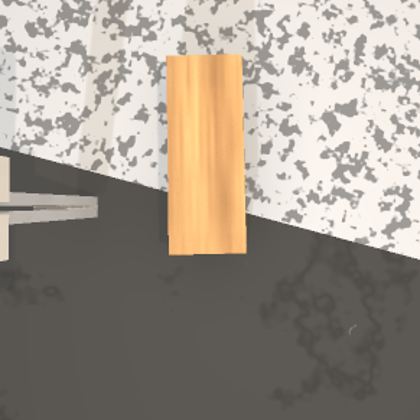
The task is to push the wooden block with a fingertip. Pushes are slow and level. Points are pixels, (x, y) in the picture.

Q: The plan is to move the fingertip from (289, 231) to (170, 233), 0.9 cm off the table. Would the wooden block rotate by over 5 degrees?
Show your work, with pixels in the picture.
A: In the picture, it goes mostly left.
The center of mass is at (208, 156).
The push's line passes below the center of mass.
Pushing left, below the center of mass, turns it clockwise.
Answer: Yes
